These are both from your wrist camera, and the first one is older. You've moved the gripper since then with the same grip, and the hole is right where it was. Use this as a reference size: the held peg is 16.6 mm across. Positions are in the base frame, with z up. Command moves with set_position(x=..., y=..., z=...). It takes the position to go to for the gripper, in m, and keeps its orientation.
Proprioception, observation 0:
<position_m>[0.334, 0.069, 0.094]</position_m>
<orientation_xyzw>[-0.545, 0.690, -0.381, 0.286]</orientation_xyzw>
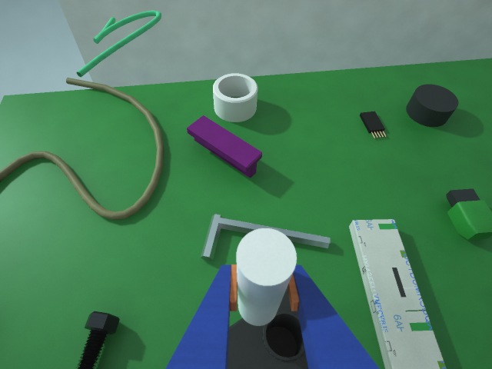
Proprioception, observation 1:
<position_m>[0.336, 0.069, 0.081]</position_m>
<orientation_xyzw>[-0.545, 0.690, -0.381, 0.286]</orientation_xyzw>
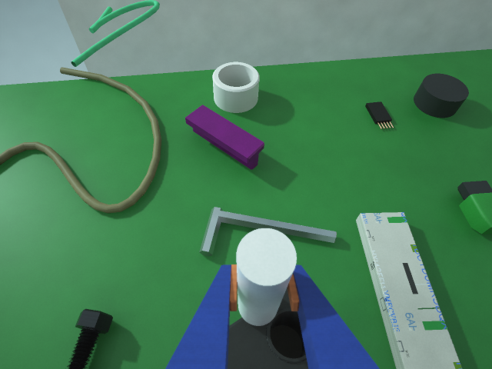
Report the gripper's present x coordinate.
0.336 m

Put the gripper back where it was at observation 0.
set_position(x=0.334, y=0.069, z=0.094)

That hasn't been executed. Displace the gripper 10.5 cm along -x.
set_position(x=0.231, y=0.069, z=0.081)
